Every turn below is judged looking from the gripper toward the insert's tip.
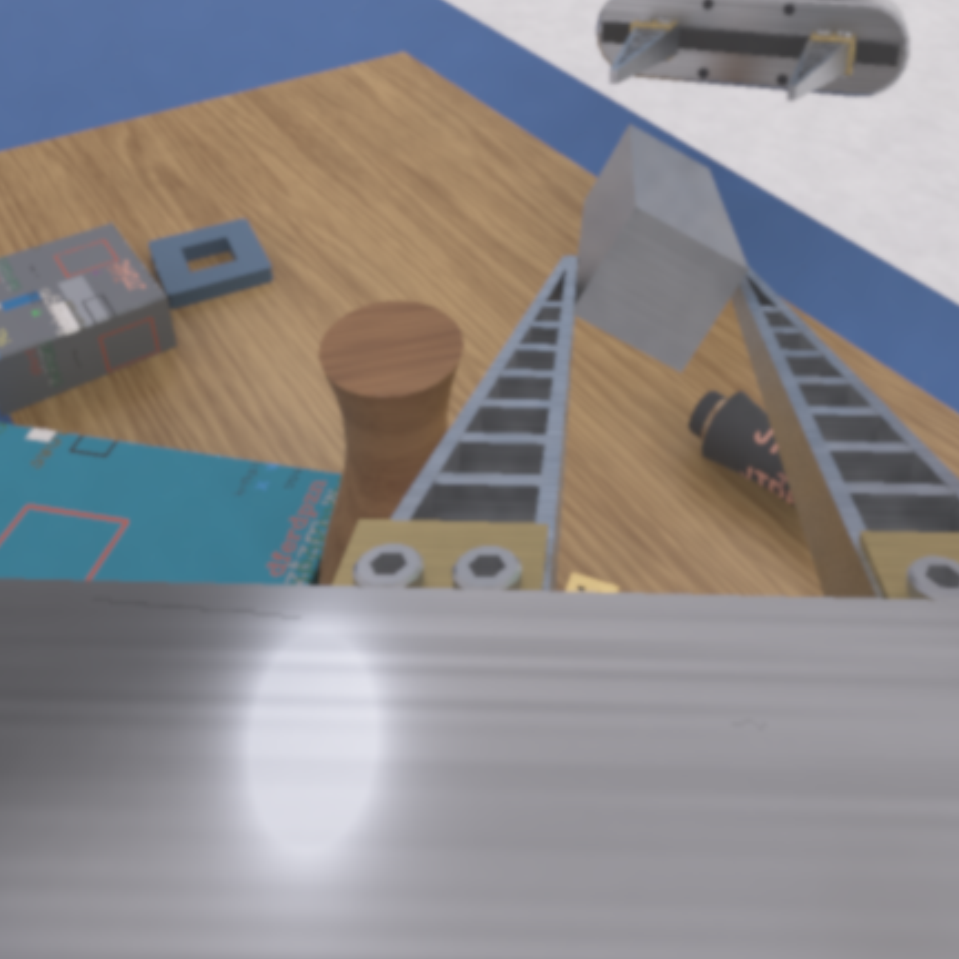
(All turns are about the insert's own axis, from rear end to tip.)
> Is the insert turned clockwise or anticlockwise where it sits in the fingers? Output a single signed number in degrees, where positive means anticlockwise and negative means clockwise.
-28

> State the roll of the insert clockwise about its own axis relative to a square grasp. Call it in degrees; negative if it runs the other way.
+28
